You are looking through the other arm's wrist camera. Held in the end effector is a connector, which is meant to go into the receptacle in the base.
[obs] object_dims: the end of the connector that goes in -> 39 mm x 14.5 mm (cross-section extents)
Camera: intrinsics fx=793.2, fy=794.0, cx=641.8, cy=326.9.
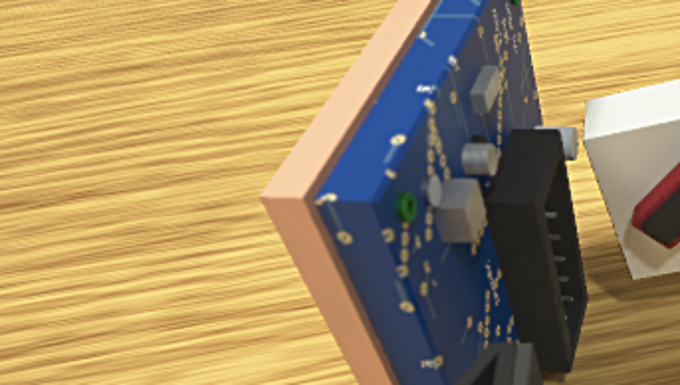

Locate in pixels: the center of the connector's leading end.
(609,194)
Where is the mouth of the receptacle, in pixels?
(566,258)
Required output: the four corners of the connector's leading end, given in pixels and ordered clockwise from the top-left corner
(585,100), (632,238), (631,279), (581,140)
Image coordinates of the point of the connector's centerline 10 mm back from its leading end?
(654,185)
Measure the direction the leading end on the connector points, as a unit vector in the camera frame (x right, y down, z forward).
[-0.97, 0.16, 0.18]
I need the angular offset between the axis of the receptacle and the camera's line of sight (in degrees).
77
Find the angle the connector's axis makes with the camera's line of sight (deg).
79
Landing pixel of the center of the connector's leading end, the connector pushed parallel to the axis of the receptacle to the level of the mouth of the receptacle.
(581,194)
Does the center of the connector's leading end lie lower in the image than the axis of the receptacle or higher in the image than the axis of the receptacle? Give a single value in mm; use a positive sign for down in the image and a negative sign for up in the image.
-13.8
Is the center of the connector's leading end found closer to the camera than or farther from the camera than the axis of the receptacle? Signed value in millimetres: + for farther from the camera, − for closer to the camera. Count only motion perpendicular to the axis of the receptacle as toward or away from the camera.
13.1
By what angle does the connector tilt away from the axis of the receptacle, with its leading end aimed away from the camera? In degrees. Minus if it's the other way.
1
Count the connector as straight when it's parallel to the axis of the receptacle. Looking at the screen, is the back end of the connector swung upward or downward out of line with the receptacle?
upward
